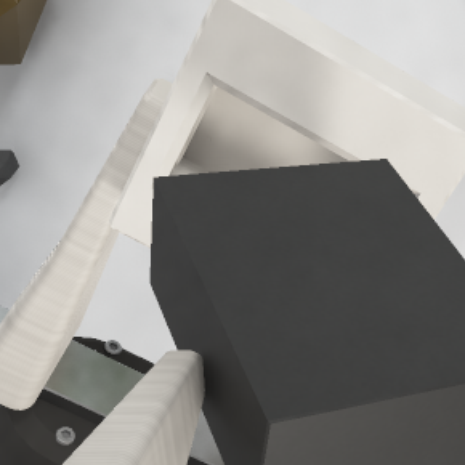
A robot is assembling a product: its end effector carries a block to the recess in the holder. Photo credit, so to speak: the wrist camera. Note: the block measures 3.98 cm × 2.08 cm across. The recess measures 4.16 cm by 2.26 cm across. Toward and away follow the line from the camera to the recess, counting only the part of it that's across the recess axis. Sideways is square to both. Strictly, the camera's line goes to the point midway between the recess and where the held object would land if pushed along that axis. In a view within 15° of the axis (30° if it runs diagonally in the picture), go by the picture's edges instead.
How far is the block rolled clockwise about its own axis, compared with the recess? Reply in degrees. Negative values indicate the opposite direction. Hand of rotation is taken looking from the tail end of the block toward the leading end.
-22
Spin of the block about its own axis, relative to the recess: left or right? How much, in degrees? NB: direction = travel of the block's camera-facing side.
22 degrees left
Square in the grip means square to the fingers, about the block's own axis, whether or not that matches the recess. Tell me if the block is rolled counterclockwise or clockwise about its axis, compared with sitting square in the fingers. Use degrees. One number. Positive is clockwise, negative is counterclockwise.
13
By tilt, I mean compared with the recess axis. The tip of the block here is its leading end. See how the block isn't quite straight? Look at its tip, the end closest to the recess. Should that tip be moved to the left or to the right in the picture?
Right
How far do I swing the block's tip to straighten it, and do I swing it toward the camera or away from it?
7°, away from the camera
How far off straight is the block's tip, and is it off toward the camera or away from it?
7°, toward the camera
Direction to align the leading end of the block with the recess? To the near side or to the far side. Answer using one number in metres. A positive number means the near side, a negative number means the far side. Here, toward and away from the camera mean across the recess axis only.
-0.0043
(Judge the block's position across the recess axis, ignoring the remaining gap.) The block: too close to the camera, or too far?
Too close
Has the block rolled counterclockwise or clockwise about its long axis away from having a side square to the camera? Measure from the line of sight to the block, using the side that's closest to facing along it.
Clockwise
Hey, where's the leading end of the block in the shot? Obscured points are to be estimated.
(268, 218)
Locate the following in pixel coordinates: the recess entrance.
(284, 192)
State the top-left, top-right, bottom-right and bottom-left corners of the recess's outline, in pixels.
(211, 87), (406, 196), (349, 286), (162, 187)
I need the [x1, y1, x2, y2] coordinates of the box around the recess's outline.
[162, 87, 406, 286]
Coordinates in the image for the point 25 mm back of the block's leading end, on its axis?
(324, 315)
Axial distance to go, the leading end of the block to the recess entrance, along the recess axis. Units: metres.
0.0240 m
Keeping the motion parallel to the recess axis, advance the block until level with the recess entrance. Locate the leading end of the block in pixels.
(285, 170)
